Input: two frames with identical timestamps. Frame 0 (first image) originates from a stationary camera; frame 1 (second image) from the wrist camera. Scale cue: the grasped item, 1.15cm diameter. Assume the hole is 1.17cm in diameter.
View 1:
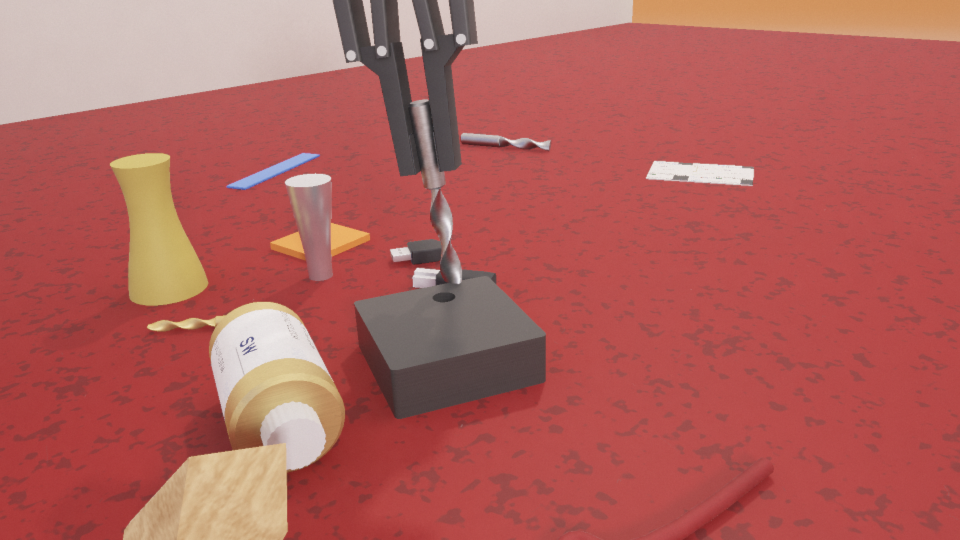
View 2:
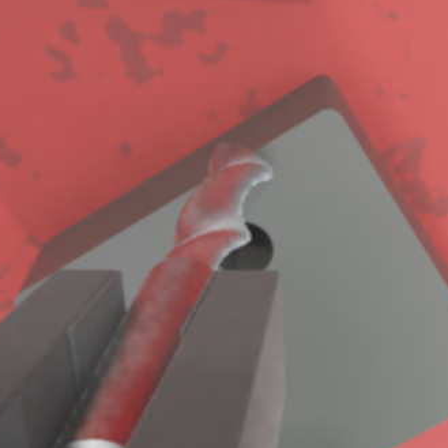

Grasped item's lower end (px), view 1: (453,281)
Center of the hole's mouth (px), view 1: (443,297)
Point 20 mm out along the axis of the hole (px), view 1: (441,261)
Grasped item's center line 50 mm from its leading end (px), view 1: (436,191)
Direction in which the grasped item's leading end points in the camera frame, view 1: [0.16, 0.91, 0.39]
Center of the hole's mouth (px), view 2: (243,249)
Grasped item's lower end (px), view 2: (243,161)
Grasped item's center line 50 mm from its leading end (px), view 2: (190,283)
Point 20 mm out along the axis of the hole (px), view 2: (240,296)
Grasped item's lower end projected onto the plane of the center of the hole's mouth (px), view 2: (244,160)
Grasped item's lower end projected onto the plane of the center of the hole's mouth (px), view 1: (453,282)
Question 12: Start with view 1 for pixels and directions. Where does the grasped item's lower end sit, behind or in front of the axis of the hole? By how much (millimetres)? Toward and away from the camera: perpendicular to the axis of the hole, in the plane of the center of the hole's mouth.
Behind, 17.3 mm
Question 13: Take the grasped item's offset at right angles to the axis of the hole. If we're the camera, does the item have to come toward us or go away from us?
toward us
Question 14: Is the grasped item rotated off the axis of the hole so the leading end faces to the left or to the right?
Right
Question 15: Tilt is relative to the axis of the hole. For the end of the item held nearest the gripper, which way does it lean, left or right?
left
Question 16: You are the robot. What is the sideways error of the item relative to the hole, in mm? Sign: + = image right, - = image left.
+5.2 mm
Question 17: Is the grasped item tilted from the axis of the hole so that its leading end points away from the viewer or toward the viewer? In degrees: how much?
Toward, 1.3°
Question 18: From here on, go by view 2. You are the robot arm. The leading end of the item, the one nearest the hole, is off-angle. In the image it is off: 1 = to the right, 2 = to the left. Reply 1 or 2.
1
